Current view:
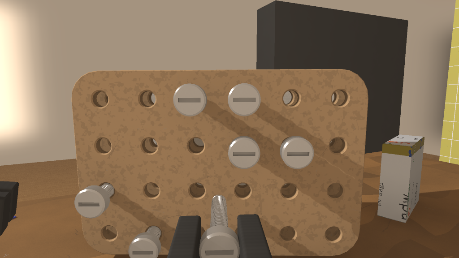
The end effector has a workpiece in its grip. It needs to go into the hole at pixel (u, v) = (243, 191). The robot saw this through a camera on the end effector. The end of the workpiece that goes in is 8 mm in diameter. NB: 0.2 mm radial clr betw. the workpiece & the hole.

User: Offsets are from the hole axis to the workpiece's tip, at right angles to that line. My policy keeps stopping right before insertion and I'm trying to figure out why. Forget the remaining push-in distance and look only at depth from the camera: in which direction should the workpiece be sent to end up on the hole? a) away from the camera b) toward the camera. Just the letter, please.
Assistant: b
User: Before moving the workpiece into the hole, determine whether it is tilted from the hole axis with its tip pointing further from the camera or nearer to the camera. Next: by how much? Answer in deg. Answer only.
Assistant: 0.0°
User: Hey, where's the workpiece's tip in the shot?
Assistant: (218, 201)
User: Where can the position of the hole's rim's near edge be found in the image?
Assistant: (243, 183)
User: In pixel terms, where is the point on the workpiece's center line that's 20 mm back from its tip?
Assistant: (219, 218)
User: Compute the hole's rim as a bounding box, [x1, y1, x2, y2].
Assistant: [235, 183, 250, 198]
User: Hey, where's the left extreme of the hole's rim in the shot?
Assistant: (235, 190)
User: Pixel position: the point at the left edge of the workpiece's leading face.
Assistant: (211, 201)
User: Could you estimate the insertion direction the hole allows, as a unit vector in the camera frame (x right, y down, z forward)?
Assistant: [0.02, -0.14, 0.99]
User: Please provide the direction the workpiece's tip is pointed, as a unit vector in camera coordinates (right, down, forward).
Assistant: [-0.04, -0.14, 0.99]
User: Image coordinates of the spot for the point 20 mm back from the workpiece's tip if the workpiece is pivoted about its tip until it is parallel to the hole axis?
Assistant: (216, 218)
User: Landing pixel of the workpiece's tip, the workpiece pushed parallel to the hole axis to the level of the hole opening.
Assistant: (219, 198)
